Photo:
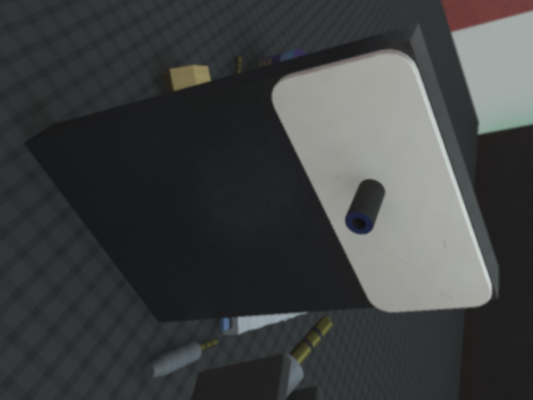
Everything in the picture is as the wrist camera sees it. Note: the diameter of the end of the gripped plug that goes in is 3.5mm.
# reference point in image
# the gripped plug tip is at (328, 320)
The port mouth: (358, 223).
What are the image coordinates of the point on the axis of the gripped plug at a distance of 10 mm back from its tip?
(301, 351)

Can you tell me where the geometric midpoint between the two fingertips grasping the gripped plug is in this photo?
(263, 380)

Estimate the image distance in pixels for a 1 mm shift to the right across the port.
3.6

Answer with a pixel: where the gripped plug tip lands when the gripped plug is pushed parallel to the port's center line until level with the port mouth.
(354, 248)

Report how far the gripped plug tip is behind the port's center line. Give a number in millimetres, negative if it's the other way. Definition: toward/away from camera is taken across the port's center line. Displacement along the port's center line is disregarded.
9.9

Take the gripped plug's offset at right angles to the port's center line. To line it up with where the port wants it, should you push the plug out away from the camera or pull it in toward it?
Pull in

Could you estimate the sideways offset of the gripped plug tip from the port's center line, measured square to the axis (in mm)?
10.0 mm
